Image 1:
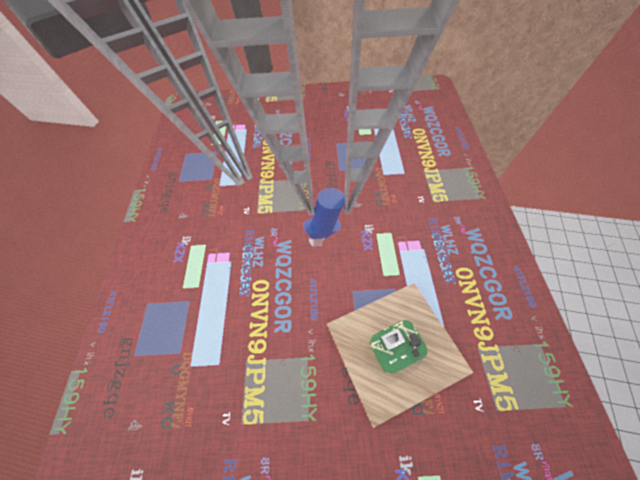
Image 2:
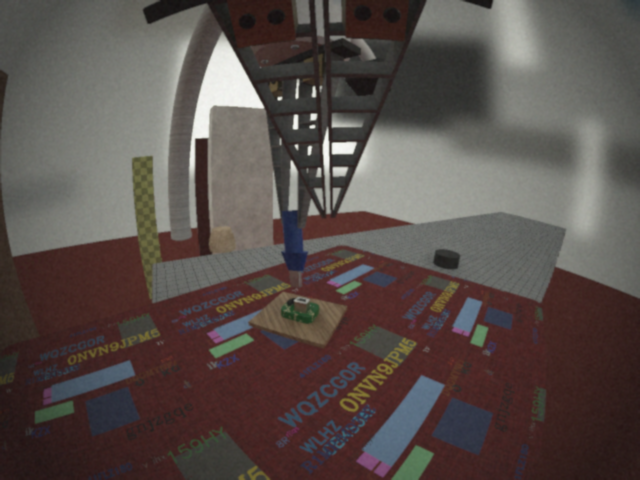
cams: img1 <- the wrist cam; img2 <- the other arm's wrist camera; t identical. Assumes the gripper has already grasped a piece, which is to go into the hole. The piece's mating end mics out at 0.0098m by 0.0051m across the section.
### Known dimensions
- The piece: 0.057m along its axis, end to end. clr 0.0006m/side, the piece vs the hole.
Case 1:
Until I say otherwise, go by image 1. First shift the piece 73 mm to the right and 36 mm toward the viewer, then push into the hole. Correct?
No. Swing the piece's back end 12° to the left, pivoting on its leading end. Turn it 15° anticlockwise, as seen from its back end. Then make that move, and push it straight in.
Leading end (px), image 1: (316, 243)
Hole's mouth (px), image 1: (393, 338)
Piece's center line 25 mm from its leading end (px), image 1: (321, 227)
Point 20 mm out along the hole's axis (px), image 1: (398, 334)
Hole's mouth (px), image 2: (302, 299)
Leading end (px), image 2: (297, 286)
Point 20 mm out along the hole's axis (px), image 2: (302, 284)
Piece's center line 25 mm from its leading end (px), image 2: (294, 254)
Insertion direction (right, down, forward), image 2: [-0.04, 0.96, 0.29]
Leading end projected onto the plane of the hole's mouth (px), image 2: (297, 345)
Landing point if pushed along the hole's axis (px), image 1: (319, 272)

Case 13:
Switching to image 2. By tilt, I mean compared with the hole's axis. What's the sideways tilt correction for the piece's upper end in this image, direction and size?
Right, 5°

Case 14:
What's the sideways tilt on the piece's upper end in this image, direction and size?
Left, 5°

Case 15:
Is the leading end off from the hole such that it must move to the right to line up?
Yes

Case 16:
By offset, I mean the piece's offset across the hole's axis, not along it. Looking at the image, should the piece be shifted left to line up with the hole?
No

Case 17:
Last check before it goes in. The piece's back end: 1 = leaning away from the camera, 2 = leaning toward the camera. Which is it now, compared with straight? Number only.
1
